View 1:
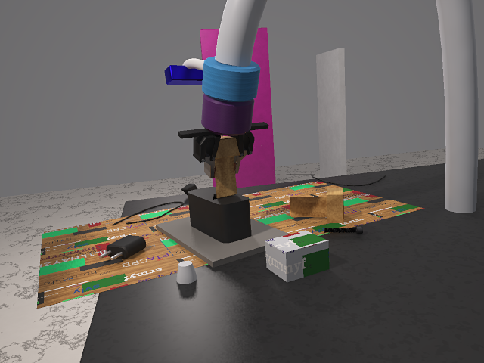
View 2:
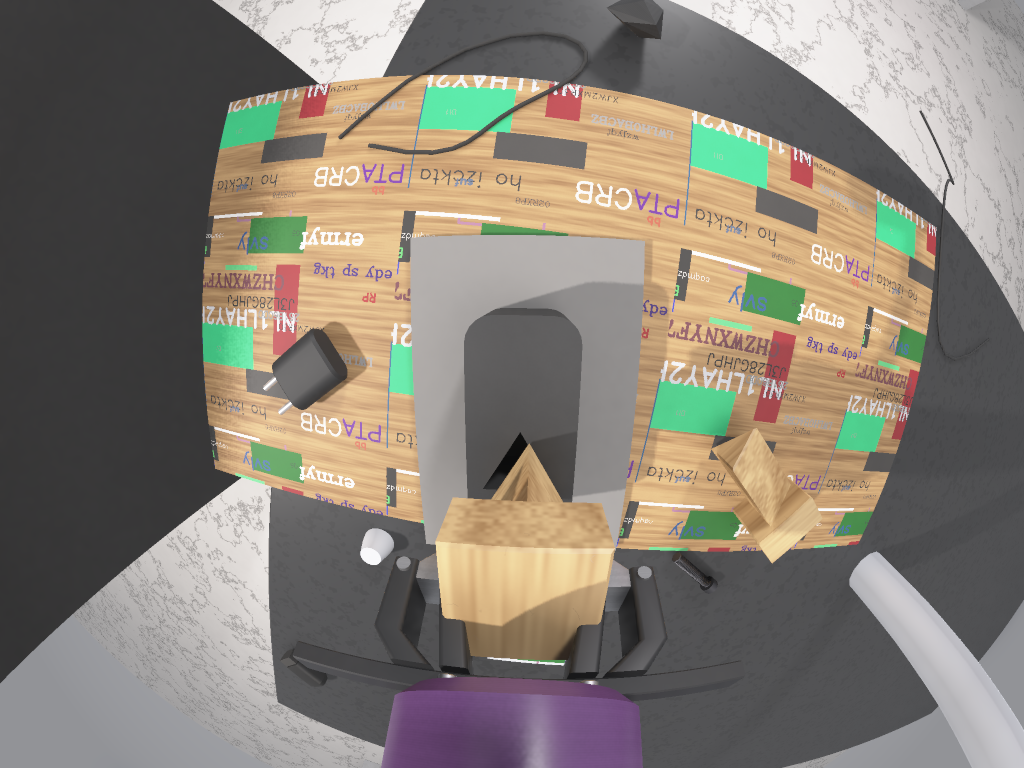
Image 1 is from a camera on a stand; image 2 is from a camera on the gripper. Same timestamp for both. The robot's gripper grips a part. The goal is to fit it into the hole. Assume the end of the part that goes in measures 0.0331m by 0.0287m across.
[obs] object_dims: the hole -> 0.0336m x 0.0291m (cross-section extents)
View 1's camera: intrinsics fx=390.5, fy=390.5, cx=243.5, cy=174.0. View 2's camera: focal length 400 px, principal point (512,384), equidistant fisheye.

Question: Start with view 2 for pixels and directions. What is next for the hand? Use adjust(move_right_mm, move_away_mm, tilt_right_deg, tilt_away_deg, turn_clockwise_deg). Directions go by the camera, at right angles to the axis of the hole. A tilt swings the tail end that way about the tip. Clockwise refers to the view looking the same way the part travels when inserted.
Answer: adjust(-4.0, -4.3, 0, 1, 0)
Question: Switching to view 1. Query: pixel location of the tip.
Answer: (223,195)
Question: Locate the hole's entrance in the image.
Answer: (220,196)
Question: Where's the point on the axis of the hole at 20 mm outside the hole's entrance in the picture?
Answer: (218,182)
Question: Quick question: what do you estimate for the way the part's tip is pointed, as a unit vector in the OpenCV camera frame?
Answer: [0.08, 0.98, 0.17]
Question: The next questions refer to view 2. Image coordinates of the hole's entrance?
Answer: (519,471)
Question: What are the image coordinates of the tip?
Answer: (527,481)
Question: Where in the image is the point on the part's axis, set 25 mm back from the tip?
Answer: (526,509)
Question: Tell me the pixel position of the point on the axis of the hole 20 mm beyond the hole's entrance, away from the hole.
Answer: (517,493)
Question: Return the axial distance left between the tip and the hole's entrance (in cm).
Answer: 0.1
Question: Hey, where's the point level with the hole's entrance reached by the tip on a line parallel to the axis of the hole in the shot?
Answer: (527,480)
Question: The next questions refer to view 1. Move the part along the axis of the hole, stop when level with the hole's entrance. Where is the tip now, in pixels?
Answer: (223,196)
